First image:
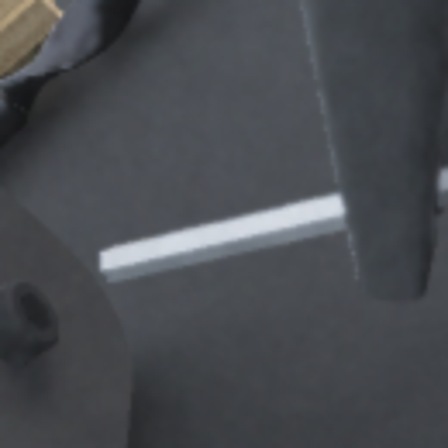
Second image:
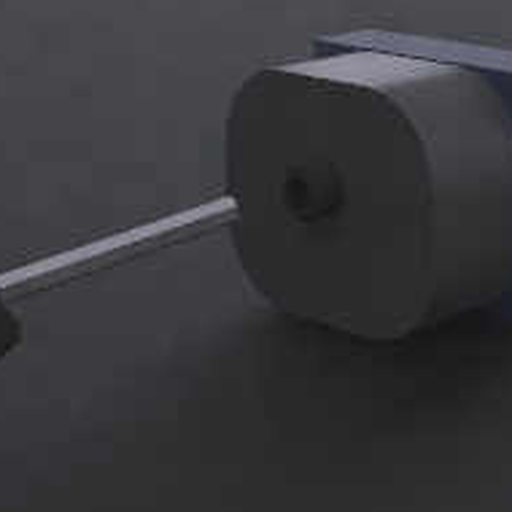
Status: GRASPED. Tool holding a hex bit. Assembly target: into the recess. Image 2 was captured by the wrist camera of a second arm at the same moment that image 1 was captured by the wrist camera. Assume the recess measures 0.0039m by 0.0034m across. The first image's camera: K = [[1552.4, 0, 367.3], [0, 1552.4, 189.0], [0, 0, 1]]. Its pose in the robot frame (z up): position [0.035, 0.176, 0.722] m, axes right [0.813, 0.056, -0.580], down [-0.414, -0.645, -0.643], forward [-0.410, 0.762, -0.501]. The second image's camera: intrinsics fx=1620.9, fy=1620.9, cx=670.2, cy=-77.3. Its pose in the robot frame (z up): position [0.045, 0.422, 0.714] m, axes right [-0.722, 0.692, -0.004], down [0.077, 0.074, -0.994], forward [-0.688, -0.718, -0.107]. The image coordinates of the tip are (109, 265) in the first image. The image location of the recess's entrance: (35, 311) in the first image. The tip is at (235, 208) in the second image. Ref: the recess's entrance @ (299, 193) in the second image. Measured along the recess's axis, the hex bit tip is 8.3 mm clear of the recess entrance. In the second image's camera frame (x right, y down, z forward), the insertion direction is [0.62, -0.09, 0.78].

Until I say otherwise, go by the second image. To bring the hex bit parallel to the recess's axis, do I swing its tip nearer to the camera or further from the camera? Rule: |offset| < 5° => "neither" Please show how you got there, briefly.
If it were straight, the hex bit would be seen about 55° from end-on
It's seen about 73° from end-on
Its back end leans 73 - 55 = 18° further from the camera, so its tip points nearer to the camera
=> further
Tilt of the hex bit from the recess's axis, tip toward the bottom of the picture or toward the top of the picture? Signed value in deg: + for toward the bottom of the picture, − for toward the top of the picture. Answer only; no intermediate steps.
-4
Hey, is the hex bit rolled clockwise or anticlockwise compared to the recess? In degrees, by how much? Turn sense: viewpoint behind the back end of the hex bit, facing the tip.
Hard to tell from this view: probably between 24° clockwise and 4° anticlockwise. A closer look or another angle would help.
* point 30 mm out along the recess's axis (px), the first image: (320, 130)
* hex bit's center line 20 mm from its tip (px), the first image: (319, 216)
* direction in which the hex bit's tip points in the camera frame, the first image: [-0.88, 0.21, 0.42]
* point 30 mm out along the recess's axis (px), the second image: (49, 261)
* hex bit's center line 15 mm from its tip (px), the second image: (94, 257)
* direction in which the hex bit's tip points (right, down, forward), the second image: [0.80, -0.23, 0.56]
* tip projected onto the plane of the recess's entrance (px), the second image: (297, 191)
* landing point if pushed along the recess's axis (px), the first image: (34, 313)
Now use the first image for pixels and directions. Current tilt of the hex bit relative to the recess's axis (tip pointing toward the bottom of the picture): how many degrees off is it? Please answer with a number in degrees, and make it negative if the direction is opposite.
-16
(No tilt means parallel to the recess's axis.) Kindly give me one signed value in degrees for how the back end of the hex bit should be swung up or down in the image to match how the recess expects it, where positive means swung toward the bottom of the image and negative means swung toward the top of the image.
-16°
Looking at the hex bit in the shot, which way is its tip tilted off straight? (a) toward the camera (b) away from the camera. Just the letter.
b
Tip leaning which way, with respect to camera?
Away from the camera.
